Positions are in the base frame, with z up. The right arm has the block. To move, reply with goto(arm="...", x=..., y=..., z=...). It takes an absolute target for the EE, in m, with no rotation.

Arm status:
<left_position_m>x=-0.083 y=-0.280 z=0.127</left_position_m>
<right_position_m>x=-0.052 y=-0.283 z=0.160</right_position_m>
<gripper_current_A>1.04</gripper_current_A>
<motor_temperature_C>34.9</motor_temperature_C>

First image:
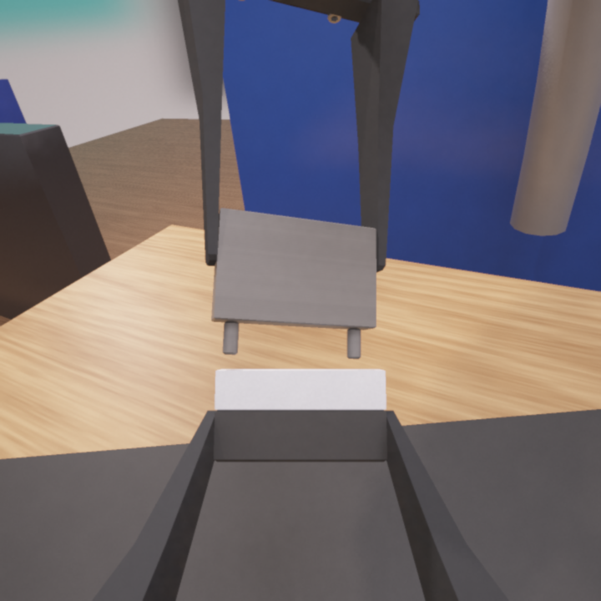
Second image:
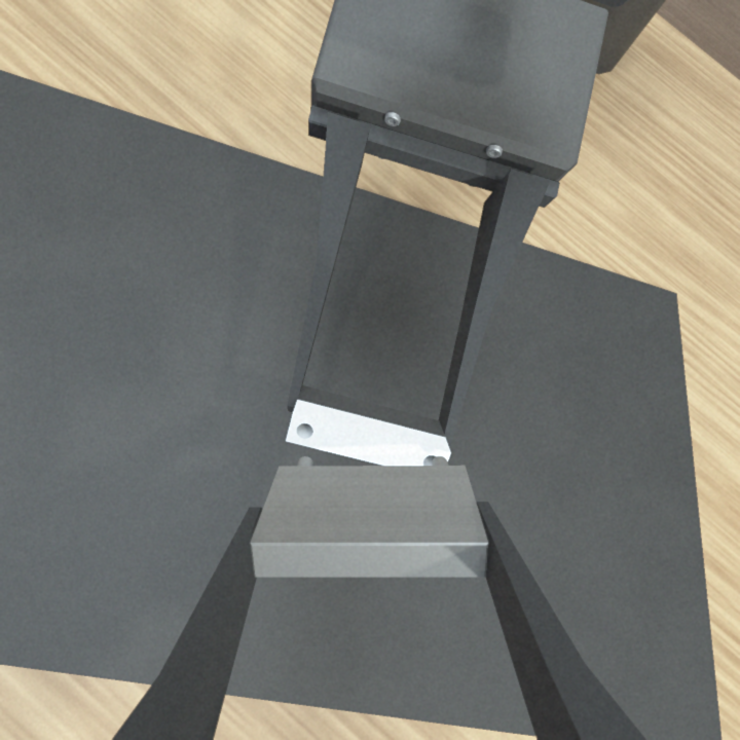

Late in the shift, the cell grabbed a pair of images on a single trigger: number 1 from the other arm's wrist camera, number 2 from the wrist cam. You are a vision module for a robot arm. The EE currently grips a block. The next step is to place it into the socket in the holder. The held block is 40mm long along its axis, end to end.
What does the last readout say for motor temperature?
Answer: 34.9 C
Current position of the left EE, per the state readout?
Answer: x=-0.083 y=-0.280 z=0.127
